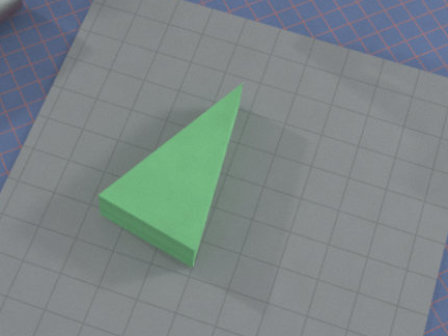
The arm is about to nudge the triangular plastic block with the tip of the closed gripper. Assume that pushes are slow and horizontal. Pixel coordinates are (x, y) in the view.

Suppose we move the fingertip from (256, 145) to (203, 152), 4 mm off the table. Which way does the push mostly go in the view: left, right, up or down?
left

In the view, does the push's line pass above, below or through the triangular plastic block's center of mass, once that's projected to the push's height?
Above it

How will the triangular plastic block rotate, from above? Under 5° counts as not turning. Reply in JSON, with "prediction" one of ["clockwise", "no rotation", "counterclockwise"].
{"prediction": "counterclockwise"}
